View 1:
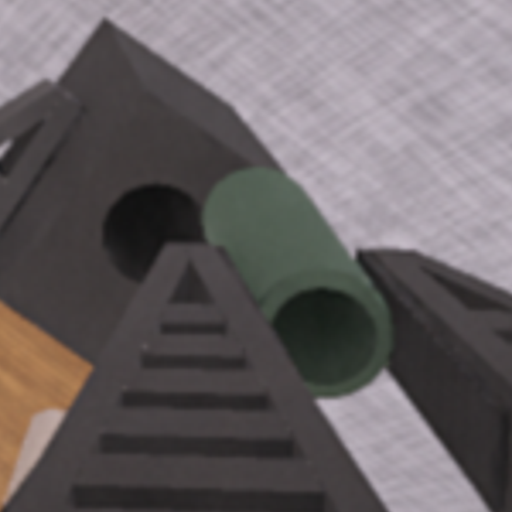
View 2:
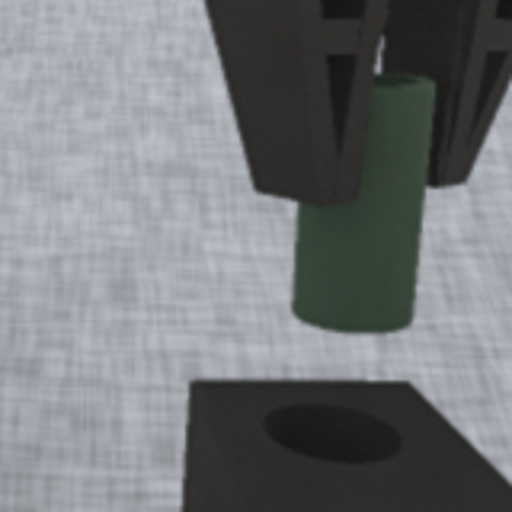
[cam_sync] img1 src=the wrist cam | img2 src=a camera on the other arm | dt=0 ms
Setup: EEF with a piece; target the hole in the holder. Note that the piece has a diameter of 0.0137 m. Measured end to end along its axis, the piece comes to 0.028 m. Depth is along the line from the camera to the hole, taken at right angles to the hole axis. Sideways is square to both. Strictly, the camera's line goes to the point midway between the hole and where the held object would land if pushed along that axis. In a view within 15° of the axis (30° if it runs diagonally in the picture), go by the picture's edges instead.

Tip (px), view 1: (259, 220)
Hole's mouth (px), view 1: (156, 235)
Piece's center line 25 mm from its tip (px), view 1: (315, 323)
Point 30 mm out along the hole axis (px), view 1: (205, 356)
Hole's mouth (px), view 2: (331, 431)
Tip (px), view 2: (351, 313)
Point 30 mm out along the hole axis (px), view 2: (359, 162)
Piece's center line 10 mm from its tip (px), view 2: (357, 232)
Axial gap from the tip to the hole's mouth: 0.98 cm
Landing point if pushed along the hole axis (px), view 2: (343, 389)
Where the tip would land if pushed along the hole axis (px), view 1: (239, 190)

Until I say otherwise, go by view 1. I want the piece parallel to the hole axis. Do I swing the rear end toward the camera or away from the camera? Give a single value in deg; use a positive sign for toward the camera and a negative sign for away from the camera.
-1

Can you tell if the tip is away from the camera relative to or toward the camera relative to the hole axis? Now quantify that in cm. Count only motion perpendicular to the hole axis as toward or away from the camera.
Toward, 0.08 cm

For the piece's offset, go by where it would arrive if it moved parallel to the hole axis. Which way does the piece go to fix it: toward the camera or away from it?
Away from the camera, 0.8 mm.

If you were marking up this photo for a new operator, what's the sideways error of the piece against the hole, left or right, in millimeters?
Right, 12.8 mm

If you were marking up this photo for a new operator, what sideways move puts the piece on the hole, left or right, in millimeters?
Left, 12.8 mm

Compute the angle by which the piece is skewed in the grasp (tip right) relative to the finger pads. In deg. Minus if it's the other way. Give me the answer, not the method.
4

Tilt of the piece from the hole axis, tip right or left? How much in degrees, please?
Right, 2°
